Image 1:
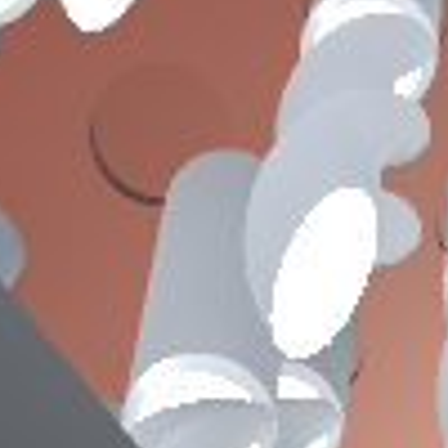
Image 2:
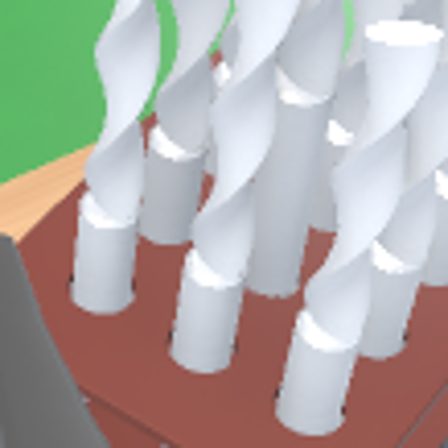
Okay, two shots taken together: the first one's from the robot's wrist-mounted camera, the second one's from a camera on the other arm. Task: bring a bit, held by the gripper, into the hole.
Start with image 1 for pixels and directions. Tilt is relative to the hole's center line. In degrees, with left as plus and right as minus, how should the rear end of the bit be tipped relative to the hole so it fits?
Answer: +3°
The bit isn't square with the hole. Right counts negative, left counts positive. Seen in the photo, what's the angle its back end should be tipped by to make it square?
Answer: 3°
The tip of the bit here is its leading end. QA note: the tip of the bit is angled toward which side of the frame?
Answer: Left
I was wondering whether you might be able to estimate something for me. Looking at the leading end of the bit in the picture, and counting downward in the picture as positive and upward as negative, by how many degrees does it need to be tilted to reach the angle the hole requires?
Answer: +3°
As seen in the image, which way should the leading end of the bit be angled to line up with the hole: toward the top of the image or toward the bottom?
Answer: bottom
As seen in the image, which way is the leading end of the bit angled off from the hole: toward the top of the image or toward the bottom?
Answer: top
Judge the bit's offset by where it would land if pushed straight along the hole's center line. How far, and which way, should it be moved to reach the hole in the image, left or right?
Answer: 6.0 mm left
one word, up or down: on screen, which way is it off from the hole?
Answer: down
